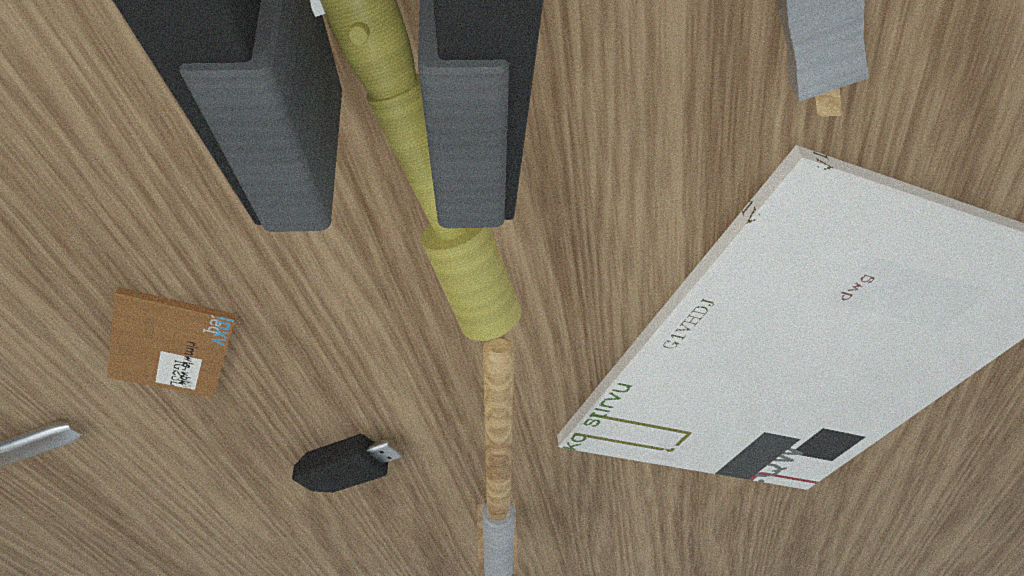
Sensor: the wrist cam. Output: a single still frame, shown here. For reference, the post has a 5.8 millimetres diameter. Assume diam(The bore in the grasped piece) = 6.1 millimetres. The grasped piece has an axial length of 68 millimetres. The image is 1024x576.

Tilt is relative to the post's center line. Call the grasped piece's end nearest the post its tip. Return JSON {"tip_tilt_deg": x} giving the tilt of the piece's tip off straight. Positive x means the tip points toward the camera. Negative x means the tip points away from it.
{"tip_tilt_deg": 11}

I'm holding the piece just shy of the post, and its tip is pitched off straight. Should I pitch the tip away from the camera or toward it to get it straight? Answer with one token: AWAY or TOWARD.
AWAY

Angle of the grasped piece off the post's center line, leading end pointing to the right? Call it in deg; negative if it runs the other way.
18

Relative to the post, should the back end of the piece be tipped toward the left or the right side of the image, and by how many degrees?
Toward the right side, 18 degrees

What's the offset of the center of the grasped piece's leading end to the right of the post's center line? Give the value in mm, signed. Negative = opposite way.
-1.2

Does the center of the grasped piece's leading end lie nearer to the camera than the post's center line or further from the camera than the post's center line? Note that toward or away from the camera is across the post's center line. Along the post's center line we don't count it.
Further

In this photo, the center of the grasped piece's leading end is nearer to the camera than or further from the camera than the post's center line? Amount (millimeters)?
Further, 1.1 mm
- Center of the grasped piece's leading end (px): (491, 319)
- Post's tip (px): (498, 345)
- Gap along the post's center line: 6.0 mm
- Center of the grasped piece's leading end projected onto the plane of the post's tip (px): (491, 340)
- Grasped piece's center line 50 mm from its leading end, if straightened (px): (488, 67)
